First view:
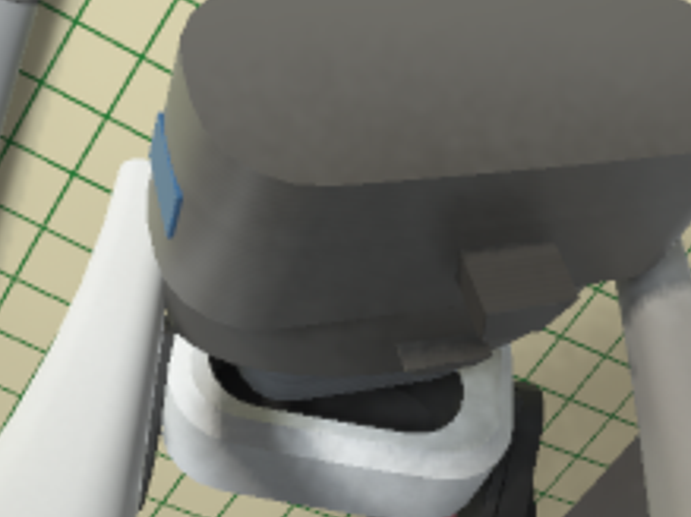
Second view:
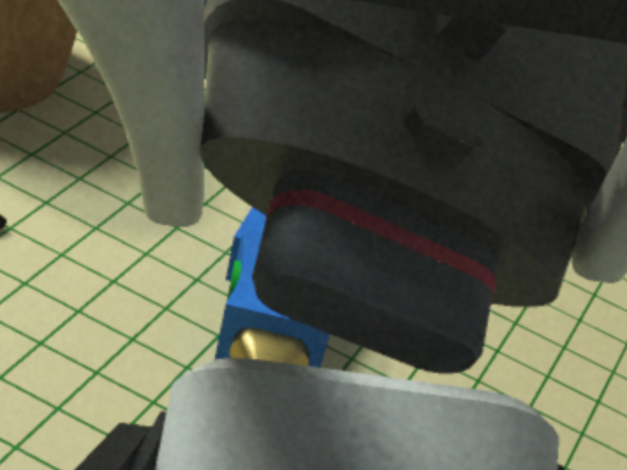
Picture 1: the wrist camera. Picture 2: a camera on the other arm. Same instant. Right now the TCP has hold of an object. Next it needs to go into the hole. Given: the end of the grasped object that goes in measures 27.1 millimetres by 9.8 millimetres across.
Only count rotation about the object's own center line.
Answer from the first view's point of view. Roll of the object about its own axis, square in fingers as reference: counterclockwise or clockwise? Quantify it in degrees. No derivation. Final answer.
18° counterclockwise

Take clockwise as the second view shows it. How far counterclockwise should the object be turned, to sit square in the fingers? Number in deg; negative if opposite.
18

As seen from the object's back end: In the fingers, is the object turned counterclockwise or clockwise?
counterclockwise

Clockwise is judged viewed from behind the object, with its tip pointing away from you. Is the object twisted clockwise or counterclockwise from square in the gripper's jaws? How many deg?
18° counterclockwise
